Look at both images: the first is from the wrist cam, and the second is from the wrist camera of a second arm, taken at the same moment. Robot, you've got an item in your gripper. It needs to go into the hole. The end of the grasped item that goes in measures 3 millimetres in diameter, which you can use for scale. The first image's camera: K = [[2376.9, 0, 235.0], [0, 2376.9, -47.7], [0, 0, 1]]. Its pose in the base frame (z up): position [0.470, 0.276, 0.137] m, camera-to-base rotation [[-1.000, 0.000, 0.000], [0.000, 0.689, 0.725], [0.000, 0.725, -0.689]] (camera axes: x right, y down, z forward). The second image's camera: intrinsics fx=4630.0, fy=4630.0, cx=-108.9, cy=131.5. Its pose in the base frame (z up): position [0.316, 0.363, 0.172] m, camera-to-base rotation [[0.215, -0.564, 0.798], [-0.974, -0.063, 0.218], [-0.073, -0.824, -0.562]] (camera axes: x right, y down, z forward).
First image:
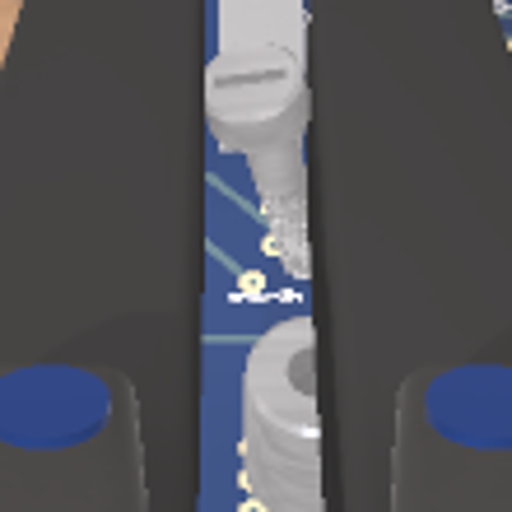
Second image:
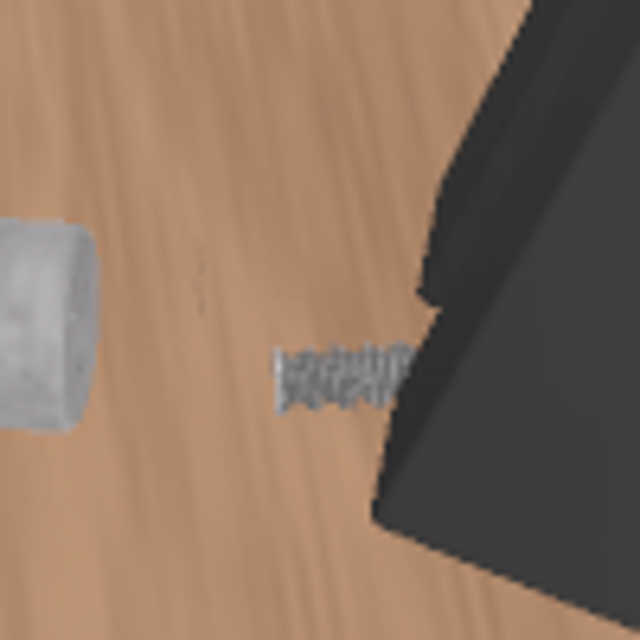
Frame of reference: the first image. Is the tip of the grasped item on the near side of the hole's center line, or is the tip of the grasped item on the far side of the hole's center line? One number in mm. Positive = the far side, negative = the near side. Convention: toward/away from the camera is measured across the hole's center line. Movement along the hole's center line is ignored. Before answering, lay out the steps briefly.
The first image: tip at (307, 258), hole at (317, 371)
The second image: tip at (274, 381), hole at (82, 328)
Let g be the gap along the axis, d the offset away from the first image's camera, and s the offset to the right in the first image
s ≈ -0.9 mm
In the first image it looks 6.4 mm out along the axis: 0.55 g + 0.83 d = 6.4
In the second image it looks 8.1 mm out along the axis: 0.98 g + 0.1 d - 0.14 s = 8.1
Solving: g = 7.9 mm, d = 2.5 mm
So: 2.5

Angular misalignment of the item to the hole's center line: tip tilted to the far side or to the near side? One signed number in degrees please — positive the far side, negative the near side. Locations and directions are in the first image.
1

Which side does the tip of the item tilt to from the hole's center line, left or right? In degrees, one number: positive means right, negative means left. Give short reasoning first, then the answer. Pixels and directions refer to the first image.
Tip at (307, 258)
10 mm back along its center line: (273, 154)
If it were straight, that would be at (311, 150)
The difference has a component of 37.2 px left
At about 18.12 px/mm, that's 37.2 / 18.12 = 2.1 mm
Its back end leans asin(2.1 / 10) = 12° that way, so its tip points right
So: 12
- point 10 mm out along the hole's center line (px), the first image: (322, 272)
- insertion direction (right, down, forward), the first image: [0.00, 0.69, 0.73]
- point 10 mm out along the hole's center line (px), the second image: (323, 346)
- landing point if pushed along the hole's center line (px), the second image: (88, 367)
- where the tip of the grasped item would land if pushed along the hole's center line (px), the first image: (304, 335)

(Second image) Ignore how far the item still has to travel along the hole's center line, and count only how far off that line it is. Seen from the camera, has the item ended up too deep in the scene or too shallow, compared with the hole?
Too deep

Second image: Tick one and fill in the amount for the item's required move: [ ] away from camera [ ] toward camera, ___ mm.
Toward camera, 2.2 mm
